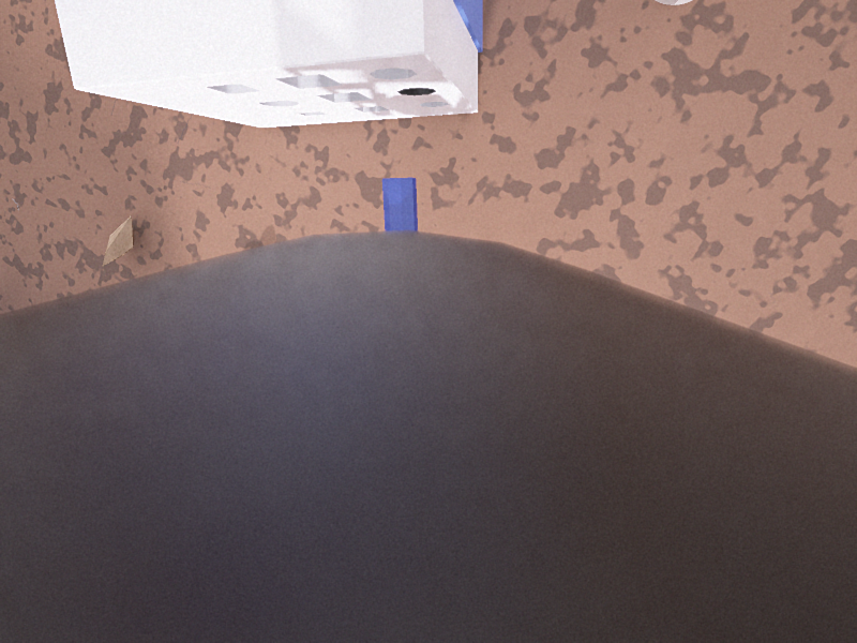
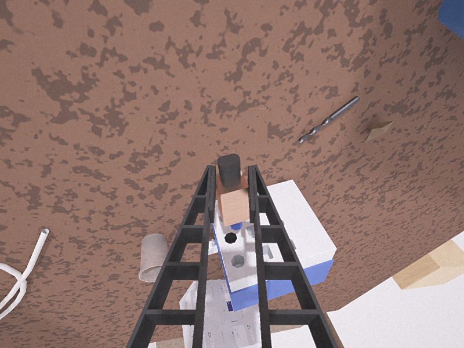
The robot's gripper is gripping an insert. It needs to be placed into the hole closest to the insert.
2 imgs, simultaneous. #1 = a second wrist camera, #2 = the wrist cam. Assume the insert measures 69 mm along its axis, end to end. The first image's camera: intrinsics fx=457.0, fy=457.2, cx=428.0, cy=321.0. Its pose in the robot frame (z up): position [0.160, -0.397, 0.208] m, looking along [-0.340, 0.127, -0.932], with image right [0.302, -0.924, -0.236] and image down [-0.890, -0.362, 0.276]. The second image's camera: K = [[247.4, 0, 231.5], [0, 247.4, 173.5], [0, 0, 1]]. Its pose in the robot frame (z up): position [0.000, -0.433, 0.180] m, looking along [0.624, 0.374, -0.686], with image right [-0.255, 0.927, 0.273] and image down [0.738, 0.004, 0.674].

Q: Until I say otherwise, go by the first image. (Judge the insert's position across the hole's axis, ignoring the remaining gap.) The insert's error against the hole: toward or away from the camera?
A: Toward
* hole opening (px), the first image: [416, 91]
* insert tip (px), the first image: [399, 178]
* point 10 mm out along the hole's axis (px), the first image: [418, 130]
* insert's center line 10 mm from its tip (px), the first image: [400, 213]
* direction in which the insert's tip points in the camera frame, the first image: [-0.03, -0.96, -0.28]
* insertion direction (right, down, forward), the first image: [-0.03, -0.96, -0.28]
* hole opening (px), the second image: [230, 238]
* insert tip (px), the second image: [236, 225]
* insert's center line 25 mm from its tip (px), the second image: [233, 205]
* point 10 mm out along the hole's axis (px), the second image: [229, 231]
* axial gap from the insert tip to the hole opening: 23.0 mm
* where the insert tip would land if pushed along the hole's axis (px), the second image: [237, 240]
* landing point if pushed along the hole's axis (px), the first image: [395, 90]

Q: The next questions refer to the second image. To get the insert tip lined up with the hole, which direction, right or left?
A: left
